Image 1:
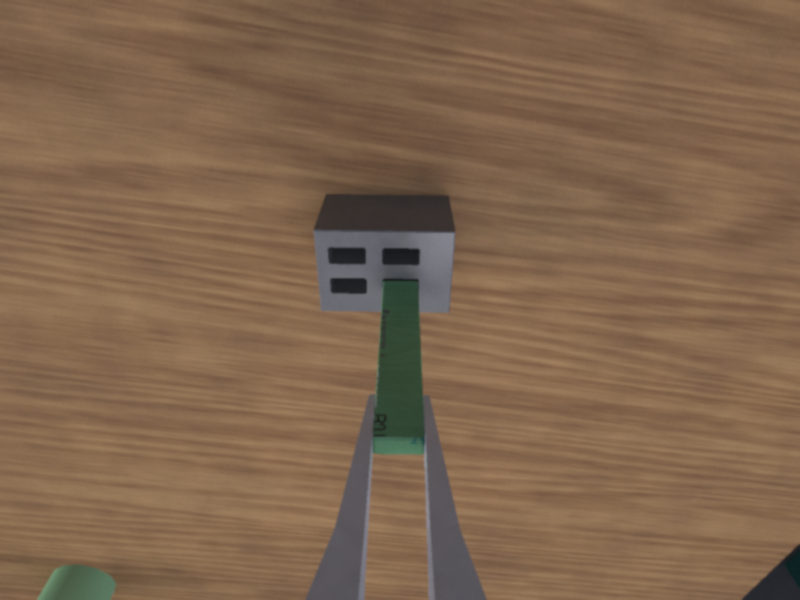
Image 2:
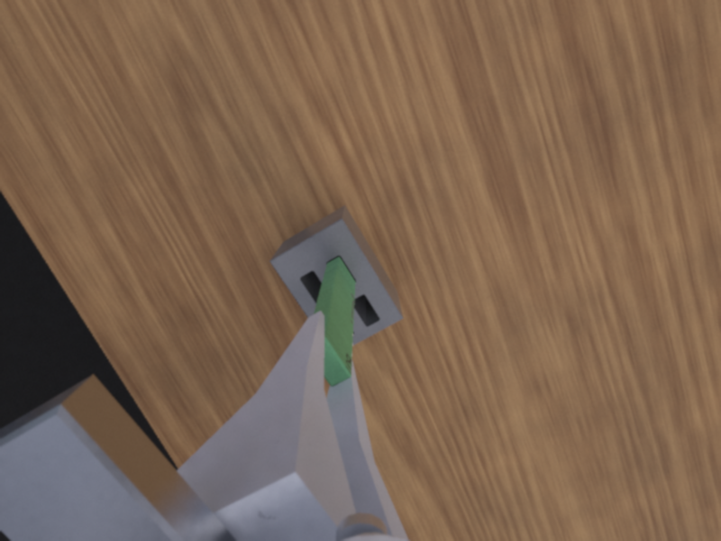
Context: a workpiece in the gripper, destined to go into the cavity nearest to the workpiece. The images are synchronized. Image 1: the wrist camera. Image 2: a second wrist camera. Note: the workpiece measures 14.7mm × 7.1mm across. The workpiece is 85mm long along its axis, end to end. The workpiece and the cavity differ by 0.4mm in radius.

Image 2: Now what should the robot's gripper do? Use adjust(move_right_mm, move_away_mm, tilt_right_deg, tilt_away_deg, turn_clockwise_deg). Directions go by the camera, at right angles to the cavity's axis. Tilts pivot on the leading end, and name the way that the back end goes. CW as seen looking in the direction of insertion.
adjust(0.0, 0.0, 0, 0, 0)
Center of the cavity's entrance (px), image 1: (400, 286)
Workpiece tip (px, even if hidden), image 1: (400, 287)
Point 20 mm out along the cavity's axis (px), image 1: (400, 313)
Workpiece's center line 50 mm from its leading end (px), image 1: (399, 365)
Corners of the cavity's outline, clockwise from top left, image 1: (382, 278), (419, 278), (418, 294), (382, 294)
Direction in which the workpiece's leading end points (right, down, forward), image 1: [0.01, -0.55, 0.84]
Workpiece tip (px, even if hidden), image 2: (341, 273)
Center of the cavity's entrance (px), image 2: (341, 272)
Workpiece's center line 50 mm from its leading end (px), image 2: (335, 314)
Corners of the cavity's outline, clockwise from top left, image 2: (325, 262), (339, 254), (357, 282), (342, 290)
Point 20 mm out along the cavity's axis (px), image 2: (339, 286)
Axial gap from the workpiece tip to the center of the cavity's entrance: 0.6 mm
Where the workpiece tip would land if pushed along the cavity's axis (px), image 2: (341, 272)
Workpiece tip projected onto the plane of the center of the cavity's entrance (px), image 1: (400, 286)
